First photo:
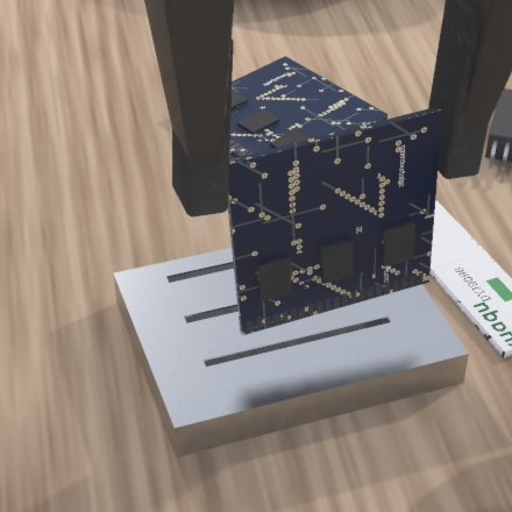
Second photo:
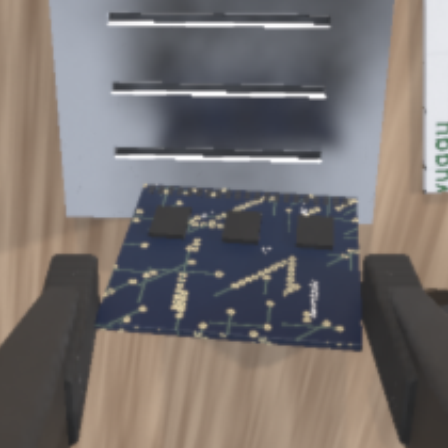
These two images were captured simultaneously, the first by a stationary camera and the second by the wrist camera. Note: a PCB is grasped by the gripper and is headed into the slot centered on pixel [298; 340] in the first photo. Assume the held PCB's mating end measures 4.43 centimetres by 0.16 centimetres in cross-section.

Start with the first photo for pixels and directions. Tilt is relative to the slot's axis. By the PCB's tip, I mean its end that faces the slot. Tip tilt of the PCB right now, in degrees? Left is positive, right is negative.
-3°
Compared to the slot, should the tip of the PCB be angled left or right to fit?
Left.
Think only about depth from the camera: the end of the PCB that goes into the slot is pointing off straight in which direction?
Away from the camera
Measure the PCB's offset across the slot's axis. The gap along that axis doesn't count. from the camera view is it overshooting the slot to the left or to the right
to the right
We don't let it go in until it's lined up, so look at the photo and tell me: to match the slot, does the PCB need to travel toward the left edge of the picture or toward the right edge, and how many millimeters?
Toward the left edge, 8.0 mm
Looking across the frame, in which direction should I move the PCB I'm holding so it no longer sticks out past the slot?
To the left.
